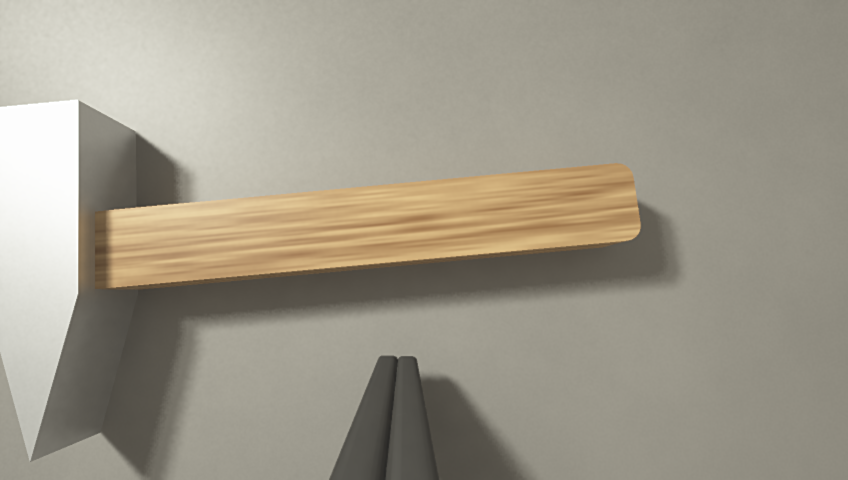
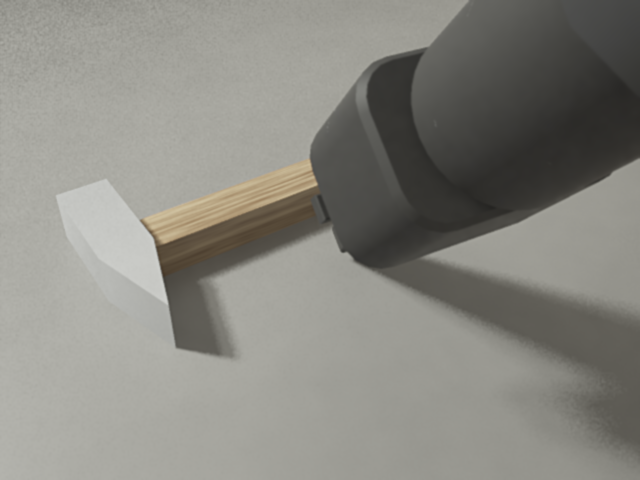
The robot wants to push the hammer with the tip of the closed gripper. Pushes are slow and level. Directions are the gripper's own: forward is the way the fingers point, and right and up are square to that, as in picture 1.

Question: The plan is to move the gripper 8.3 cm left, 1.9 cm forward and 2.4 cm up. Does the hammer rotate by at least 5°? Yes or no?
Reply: Yes

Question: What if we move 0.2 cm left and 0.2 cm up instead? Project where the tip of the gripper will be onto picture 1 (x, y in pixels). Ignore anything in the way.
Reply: (392, 365)
